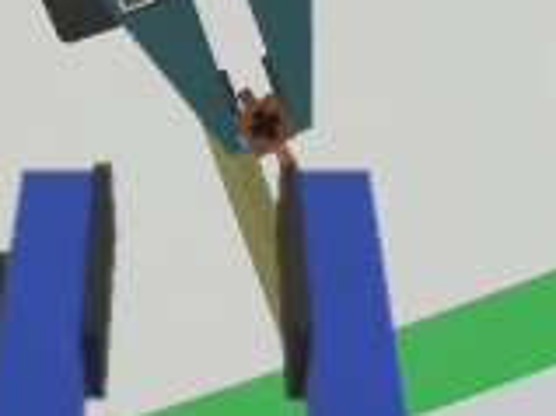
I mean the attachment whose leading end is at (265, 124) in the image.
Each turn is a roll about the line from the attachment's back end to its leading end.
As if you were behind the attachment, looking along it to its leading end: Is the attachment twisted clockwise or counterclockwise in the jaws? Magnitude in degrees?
clockwise, 13°
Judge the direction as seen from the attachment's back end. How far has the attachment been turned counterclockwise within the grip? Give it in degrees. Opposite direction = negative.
-13
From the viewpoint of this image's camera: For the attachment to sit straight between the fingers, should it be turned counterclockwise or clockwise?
clockwise
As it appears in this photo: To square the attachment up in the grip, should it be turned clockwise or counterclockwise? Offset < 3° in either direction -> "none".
clockwise
